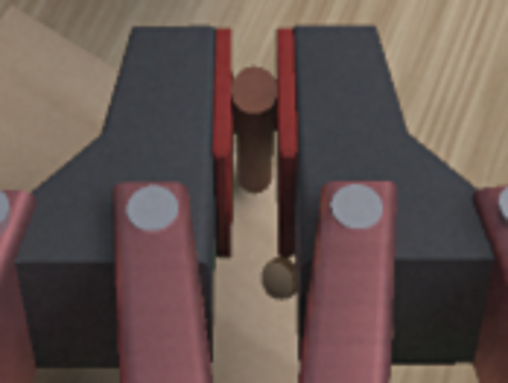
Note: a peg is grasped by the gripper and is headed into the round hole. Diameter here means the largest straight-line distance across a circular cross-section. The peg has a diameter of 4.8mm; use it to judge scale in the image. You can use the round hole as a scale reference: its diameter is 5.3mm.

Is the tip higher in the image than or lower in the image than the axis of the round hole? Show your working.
Tip at (255, 175), round hole at (280, 278)
Gap along the axis ≈ 1.4 mm
Pushed straight in, it lands at (253, 177)
Its miss has a component of 100.5 px up in the image
Scale that way ≈ 7.89 px/mm
Offset = 100.5 / 7.89 = 12.7 mm
=> higher
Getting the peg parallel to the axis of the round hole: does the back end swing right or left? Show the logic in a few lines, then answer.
Tip at (255, 175)
30 mm back along its center line: (254, 124)
If it were straight, that would be at (296, 126)
The difference has a component of 41.8 px left
At about 8.67 px/mm, that's 41.8 / 8.67 = 4.8 mm
Its back end leans asin(4.8 / 30) = 9° that way, so its tip points right
=> right
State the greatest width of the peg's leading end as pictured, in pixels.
36 px
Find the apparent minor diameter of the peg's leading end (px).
35 px
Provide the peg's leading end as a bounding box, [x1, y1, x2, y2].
[237, 157, 272, 193]
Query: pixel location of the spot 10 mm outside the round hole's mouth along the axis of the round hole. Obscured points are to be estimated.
(295, 269)
